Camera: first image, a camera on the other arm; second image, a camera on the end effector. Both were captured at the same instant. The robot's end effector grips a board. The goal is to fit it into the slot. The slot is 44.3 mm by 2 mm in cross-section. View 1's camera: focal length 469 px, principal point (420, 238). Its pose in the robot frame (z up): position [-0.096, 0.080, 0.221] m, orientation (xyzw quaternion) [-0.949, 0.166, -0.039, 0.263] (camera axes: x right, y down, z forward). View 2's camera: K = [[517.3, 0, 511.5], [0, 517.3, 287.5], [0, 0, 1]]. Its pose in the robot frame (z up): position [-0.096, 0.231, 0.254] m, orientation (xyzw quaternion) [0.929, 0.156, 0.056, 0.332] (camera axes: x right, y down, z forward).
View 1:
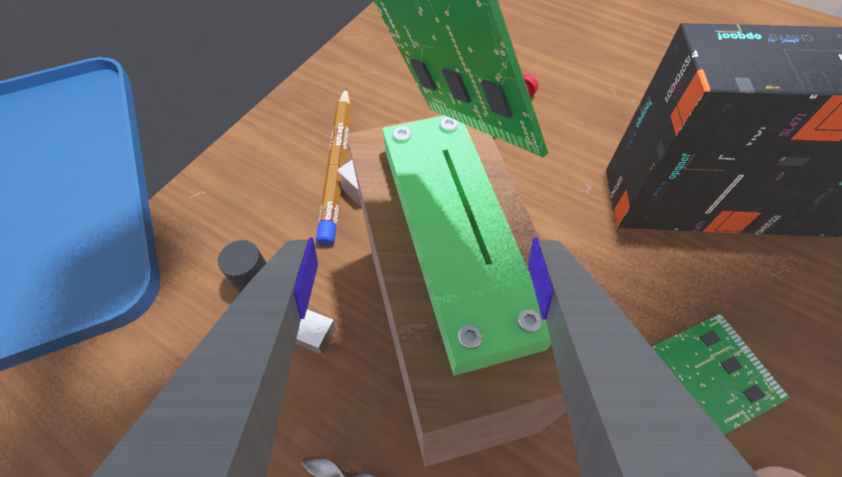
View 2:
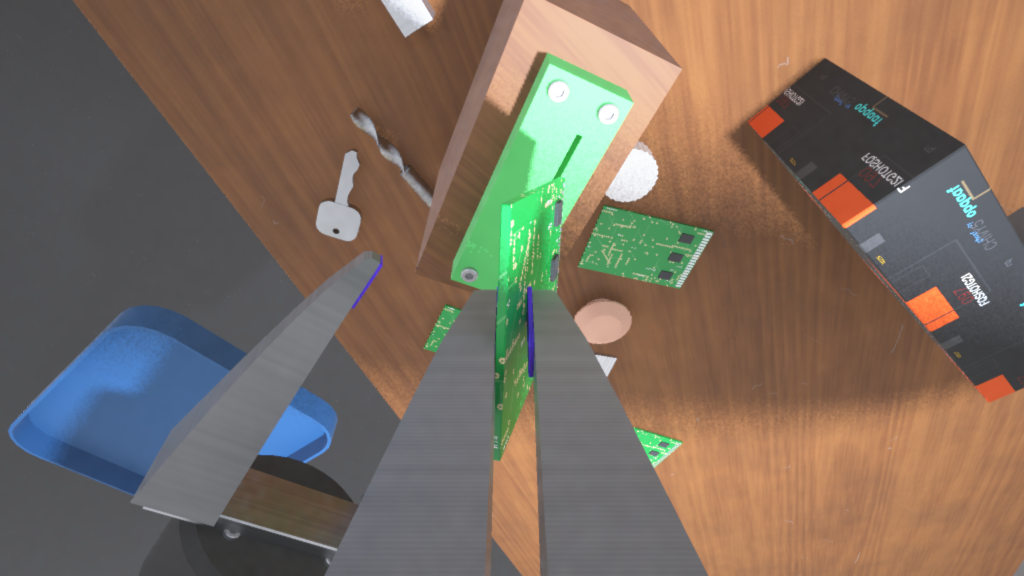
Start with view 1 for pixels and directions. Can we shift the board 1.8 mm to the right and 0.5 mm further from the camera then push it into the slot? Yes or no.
No. That move goes the wrong way. Tilt the board's tail end 26 degrees to the right and 7 degrees nearer to the camera, pivoting on its tip. Roll it 24 degrees clockwise, as seen from its tail end. Shift the board 1.8 mm to the left and 0.5 mm further from the camera. Then guide it straight in.
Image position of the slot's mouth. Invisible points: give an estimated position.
(465, 202)
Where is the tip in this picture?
(481, 128)
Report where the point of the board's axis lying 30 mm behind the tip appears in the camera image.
(431, 16)
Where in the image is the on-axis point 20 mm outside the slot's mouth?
(470, 159)
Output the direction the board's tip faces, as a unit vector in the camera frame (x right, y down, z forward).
[0.43, 0.60, 0.67]
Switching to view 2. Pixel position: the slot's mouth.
(547, 194)
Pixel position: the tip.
(556, 256)
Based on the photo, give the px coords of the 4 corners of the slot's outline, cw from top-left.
(577, 133), (582, 136), (523, 246), (517, 244)
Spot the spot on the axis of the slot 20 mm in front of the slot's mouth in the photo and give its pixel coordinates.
(551, 227)
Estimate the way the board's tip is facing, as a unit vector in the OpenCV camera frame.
[0.21, -0.26, 0.94]
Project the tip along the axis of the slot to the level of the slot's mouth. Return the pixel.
(550, 198)
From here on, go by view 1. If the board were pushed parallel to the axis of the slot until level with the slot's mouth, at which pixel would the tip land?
(471, 204)
